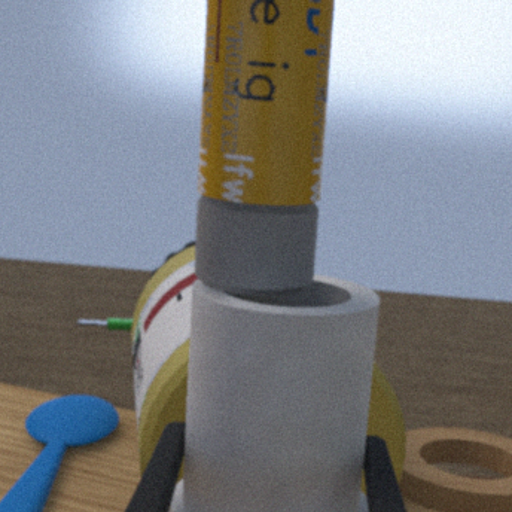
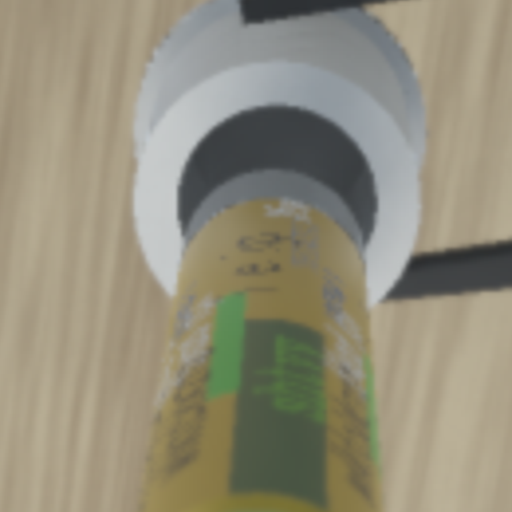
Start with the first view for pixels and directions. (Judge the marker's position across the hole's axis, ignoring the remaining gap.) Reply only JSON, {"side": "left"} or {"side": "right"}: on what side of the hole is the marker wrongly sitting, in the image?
{"side": "left"}
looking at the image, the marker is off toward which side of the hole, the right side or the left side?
the left side
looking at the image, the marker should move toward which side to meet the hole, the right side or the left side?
the right side
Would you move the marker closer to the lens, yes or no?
Yes
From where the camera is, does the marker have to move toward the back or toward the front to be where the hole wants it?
front
